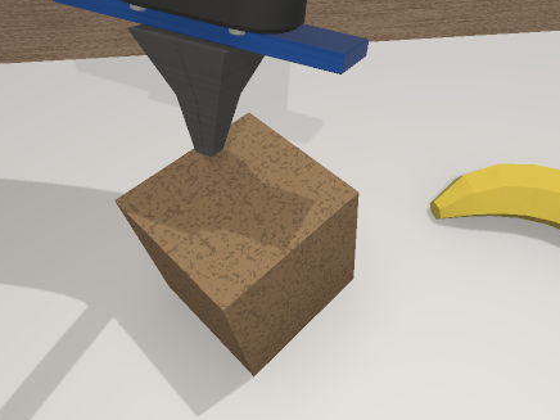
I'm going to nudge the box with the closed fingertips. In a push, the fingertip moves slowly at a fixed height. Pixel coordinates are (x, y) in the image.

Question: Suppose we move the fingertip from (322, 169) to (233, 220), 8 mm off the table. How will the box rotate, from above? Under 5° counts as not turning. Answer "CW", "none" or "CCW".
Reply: CCW
